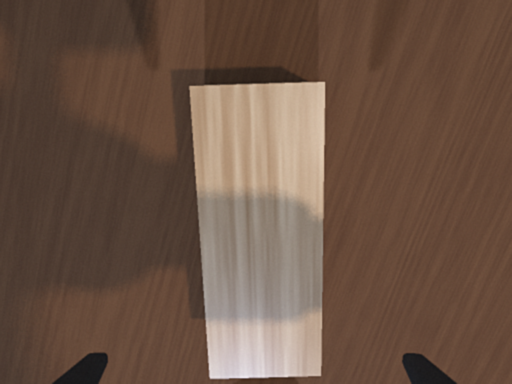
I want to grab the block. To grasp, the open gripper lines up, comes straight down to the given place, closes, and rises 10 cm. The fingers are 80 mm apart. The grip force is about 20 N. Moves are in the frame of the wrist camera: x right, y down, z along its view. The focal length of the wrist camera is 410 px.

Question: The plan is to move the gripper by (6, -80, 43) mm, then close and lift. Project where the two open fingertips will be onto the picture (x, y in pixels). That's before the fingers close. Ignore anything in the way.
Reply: (165, 98) and (378, 99)

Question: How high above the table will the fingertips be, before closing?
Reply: 15 mm

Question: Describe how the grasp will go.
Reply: It's held firmly, and lifts cleanly.
